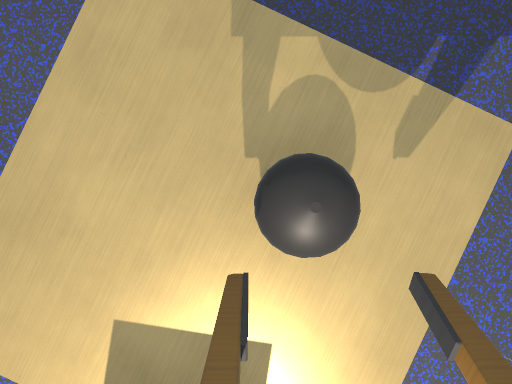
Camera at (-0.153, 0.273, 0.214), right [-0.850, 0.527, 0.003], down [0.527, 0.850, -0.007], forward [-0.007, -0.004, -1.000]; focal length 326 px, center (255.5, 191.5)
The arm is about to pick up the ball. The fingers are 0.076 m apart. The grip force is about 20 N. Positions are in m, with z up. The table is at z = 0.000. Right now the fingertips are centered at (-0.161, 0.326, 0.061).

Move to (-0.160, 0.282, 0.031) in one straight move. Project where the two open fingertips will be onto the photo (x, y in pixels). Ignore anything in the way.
(205, 200) and (340, 200)

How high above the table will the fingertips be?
0.031 m

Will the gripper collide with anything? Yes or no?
Yes
